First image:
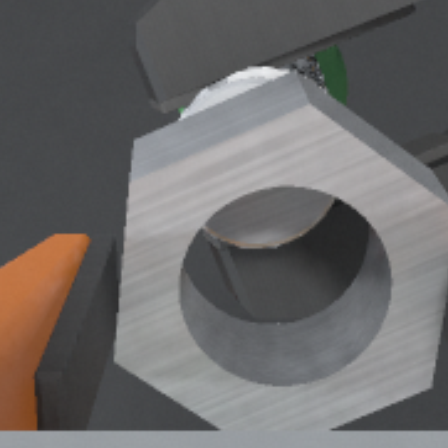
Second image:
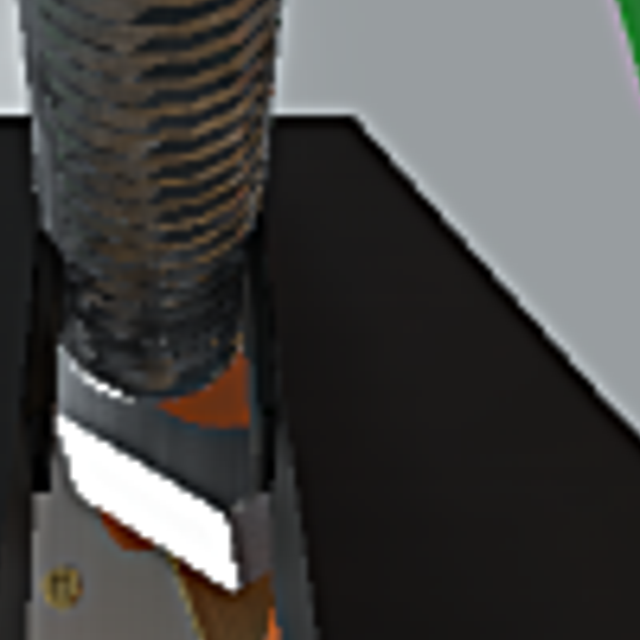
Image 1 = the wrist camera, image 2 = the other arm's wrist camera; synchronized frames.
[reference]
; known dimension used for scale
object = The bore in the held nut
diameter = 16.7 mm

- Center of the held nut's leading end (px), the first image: (273, 235)
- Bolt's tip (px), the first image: (257, 165)
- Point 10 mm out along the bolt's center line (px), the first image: (255, 186)
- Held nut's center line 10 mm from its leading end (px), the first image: (282, 273)
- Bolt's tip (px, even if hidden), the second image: (151, 305)
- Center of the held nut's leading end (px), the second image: (224, 322)
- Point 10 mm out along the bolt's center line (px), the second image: (152, 364)
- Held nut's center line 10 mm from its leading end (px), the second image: (233, 382)
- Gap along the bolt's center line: 3.9 mm
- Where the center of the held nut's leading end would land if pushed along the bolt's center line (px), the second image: (226, 298)
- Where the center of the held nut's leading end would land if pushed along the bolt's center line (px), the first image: (273, 226)

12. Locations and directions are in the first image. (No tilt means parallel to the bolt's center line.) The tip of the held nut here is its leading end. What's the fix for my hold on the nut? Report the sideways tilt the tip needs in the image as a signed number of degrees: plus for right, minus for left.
4°

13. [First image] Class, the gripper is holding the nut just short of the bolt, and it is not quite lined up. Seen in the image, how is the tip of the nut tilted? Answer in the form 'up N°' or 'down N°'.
up 5°

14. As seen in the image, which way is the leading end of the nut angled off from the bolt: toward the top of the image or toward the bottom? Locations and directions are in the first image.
top

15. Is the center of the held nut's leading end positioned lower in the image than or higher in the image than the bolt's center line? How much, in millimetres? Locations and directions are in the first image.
Lower, 5.6 mm

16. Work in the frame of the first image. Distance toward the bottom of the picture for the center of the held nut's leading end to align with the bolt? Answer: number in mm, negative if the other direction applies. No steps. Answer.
-5.6
